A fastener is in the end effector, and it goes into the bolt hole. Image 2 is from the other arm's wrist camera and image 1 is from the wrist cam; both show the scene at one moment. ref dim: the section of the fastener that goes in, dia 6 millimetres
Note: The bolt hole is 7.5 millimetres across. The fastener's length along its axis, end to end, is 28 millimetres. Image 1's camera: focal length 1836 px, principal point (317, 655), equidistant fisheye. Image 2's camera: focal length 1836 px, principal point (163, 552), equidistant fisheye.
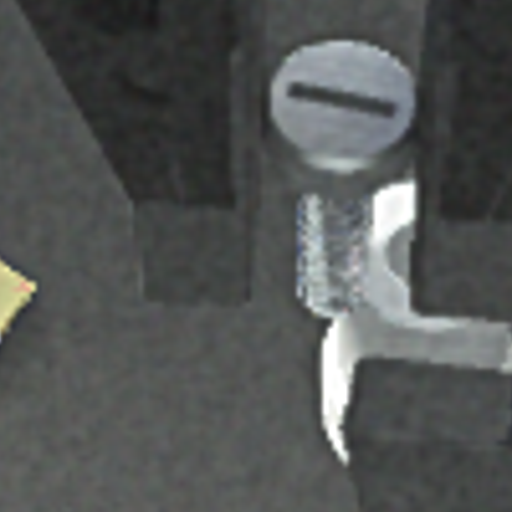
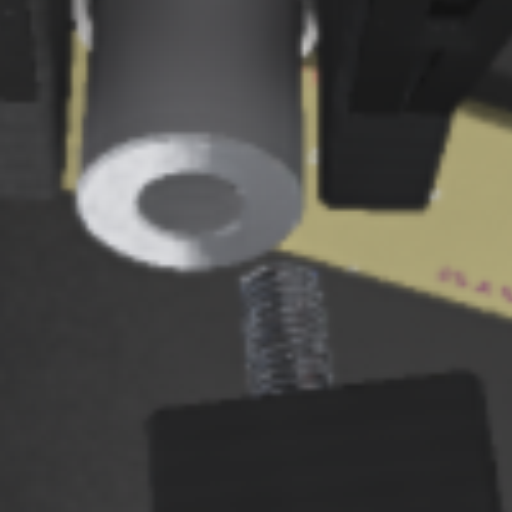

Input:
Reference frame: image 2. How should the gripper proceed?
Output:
Swing the fastener's tail end 5 degrees left and 3 degrees to the far side, pivoting on its tip. Move the fastener 7 mm left and 7 mm to the near side. Then slide it straight in.
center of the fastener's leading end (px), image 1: (331, 288)
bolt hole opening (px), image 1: (428, 250)
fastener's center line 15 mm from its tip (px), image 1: (336, 194)
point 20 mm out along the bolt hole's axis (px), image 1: (436, 101)
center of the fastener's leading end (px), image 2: (280, 285)
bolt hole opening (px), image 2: (190, 207)
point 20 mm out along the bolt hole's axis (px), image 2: (180, 460)
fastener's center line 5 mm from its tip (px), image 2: (286, 341)
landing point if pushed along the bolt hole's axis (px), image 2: (280, 268)
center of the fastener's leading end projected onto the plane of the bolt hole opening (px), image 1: (331, 299)
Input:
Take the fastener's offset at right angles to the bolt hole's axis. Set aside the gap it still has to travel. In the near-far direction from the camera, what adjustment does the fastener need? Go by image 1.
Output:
Move it farther from the camera.
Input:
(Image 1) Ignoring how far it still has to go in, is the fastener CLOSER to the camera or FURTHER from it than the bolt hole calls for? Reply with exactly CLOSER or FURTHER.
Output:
CLOSER
